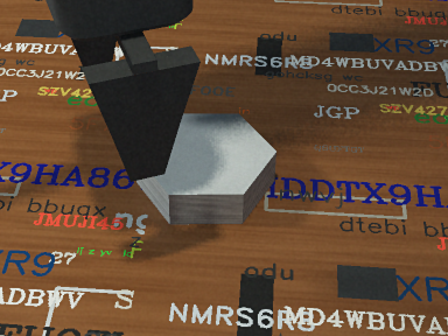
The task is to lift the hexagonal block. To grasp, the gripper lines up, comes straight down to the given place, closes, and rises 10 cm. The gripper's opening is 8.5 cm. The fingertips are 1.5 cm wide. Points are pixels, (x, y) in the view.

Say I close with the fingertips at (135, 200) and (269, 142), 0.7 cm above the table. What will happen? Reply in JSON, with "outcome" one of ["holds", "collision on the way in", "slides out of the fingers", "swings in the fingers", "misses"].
{"outcome": "holds"}
